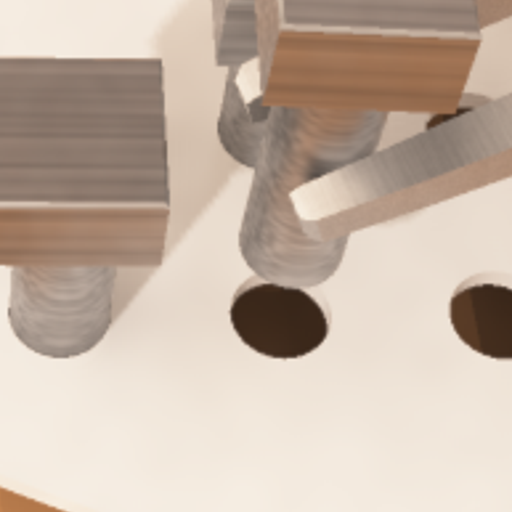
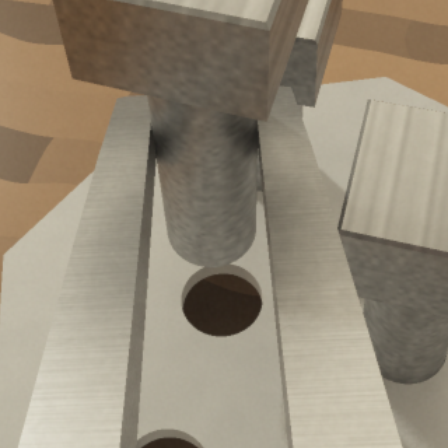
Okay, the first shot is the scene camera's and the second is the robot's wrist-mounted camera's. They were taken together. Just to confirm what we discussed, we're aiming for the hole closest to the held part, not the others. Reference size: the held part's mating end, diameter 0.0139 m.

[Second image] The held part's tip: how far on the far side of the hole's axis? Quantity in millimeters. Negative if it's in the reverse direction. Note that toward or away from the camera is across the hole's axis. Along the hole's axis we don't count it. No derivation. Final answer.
1.6
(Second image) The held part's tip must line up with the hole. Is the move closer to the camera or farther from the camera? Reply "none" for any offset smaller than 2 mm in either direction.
none
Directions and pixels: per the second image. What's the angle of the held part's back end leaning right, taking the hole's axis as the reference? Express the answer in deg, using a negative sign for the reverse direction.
1
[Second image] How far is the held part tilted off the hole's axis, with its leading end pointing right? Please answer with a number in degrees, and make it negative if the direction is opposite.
-1
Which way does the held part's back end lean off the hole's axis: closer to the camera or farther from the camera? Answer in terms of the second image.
closer
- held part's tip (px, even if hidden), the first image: (288, 252)
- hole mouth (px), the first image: (280, 313)
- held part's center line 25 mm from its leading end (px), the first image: (320, 141)
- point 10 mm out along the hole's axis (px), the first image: (289, 277)
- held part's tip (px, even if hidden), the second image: (211, 234)
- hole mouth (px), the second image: (221, 298)
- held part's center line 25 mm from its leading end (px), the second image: (205, 139)
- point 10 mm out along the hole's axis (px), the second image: (218, 269)
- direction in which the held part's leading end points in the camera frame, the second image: [0.06, 0.62, 0.79]
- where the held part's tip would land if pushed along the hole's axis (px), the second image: (218, 291)
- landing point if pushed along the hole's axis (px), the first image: (272, 320)
